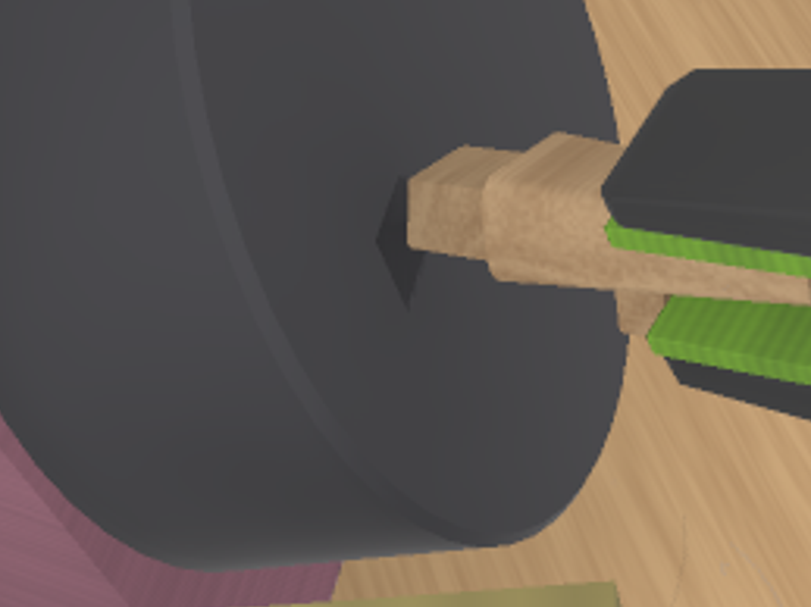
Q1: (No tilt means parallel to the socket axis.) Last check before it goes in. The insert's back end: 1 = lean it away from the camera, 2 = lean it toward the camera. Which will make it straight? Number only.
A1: 1

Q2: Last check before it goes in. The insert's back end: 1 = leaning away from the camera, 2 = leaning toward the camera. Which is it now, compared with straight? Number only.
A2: 2

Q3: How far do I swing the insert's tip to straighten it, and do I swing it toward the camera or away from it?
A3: 9°, toward the camera

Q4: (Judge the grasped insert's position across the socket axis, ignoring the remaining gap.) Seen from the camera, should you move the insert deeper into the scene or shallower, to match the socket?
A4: Deeper

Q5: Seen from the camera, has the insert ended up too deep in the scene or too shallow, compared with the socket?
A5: Too shallow

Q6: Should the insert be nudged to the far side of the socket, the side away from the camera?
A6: Yes

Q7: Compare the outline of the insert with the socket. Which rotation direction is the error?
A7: Clockwise

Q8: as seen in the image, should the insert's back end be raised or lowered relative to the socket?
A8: it should be raised.

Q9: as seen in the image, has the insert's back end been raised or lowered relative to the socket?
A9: it's been lowered.

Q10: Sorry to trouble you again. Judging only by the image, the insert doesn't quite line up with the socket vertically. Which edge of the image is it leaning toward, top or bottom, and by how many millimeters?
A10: Top, 3 mm

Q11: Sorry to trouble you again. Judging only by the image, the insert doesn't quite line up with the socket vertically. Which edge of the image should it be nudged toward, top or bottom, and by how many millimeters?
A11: Bottom, 3 mm
